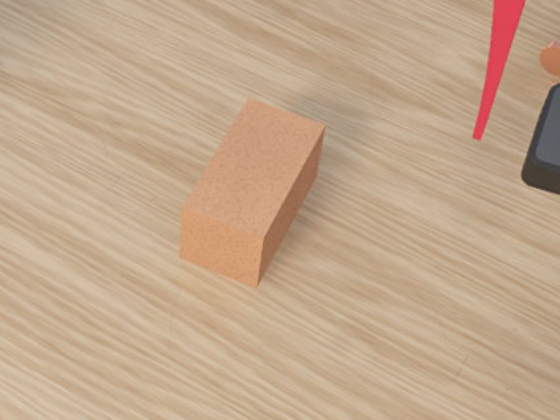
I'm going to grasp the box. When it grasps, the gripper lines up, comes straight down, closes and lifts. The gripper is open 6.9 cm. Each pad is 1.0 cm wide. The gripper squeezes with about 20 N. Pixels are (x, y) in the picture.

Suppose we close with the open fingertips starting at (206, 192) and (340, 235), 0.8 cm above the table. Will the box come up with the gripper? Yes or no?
Yes
